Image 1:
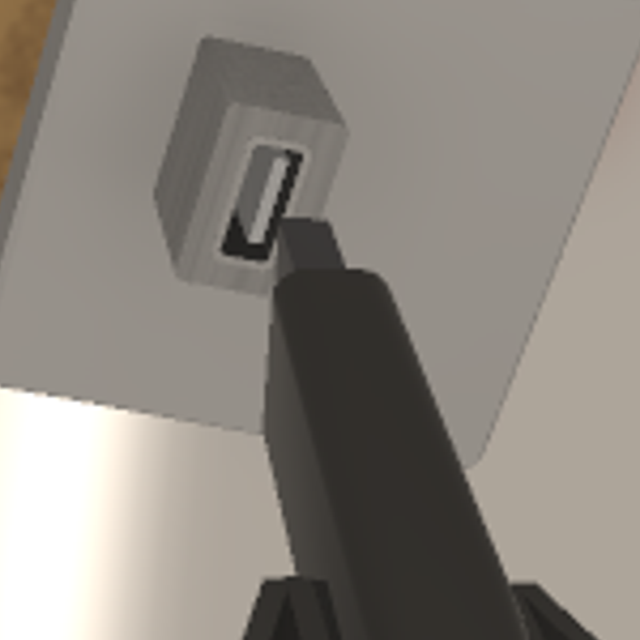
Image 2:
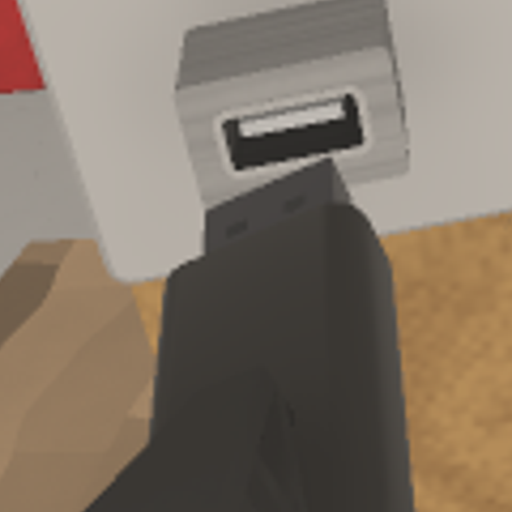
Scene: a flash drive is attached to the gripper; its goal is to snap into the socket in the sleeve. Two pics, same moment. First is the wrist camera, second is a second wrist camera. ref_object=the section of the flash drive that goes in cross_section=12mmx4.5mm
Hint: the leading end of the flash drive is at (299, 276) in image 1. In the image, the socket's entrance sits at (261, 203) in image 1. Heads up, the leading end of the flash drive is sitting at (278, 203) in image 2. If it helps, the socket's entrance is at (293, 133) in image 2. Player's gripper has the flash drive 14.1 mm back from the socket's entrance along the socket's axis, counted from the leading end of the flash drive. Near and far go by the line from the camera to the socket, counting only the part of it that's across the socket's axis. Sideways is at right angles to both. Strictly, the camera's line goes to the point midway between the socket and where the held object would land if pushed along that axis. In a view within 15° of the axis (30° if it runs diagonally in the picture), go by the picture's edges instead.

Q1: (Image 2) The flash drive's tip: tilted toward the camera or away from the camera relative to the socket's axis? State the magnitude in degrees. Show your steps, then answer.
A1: Tip at (278, 203)
20 mm back along its center line: (277, 336)
If it were straight, that would be at (272, 322)
The difference has a component of 13.5 px away from the camera
At about 11.48 px/mm, that's 13.5 / 11.48 = 1.2 mm
Its tail end leans asin(1.2 / 20) = 3° that way, so its tip points toward the camera
Answer: toward, 3°

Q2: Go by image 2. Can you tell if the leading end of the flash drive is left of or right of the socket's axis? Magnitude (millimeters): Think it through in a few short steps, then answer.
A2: Tip at (278, 203), socket at (293, 133)
Gap along the axis ≈ 14.1 mm
Pushed straight in, it lands at (281, 134)
Its miss has a component of 12.1 px left
Scale that way ≈ 10.8 px/mm
Offset = 12.1 / 10.8 = 1.1 mm
Answer: left, 1.1 mm

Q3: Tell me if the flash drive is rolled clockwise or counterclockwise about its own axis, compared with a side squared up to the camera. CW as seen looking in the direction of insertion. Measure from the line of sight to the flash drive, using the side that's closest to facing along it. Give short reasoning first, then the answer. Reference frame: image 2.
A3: Across its tip, its midline runs from (215, 230) to (341, 175)
Square to the camera, that would run from (207, 202) to (347, 204)
So it's rolled about 26° counterclockwise
Answer: counterclockwise

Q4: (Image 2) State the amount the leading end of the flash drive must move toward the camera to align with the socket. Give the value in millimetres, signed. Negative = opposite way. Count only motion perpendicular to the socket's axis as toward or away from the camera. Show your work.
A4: Image 2: tip at (278, 203), socket at (293, 133)
Image 1: tip at (299, 276), socket at (261, 203)
Let g be the gap along the axis, d the offset away from image 2's camera, and s the offset to the right in image 2
s ≈ -1.1 mm
In image 2 it looks 5.8 mm out along the axis: 0.4 g + 0.92 d + 0.01 s = 5.8
In image 1 it looks 7.0 mm out along the axis: 0.55 g - 0.65 d + 0.53 s = 7.0
Solving: g = 14.0 mm, d = 0.2 mm
Answer: +0.2

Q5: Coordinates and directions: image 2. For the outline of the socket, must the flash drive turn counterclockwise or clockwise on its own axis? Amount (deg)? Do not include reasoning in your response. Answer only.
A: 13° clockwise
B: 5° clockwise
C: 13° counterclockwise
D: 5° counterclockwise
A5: A

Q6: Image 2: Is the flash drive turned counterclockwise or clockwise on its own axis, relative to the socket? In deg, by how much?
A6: counterclockwise, 13°
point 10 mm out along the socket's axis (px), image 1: (284, 261)
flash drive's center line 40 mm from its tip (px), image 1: (408, 628)
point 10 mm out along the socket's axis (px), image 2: (291, 180)
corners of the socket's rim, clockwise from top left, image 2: (220, 120), (355, 92), (365, 145), (233, 171)
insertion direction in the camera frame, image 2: [0.01, -0.65, 0.76]
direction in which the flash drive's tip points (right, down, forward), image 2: [-0.01, -0.69, 0.72]
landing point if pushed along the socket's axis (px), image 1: (265, 194)
